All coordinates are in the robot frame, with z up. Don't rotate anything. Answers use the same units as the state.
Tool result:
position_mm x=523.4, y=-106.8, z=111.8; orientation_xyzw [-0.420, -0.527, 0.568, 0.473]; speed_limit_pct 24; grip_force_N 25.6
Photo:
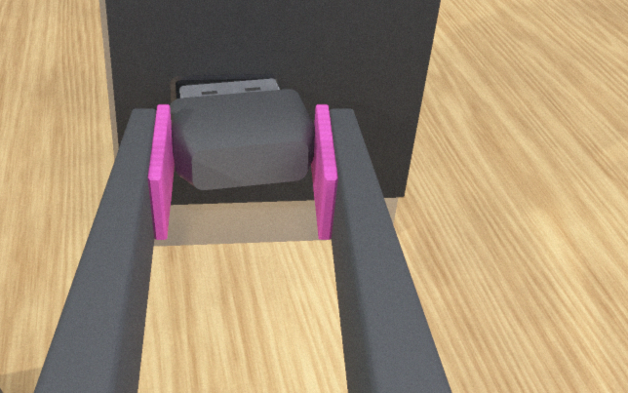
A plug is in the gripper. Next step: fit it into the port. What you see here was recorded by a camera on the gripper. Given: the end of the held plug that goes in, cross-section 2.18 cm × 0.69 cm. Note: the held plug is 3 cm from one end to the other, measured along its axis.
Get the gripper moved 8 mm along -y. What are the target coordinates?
x=523.4, y=-114.8, z=111.8
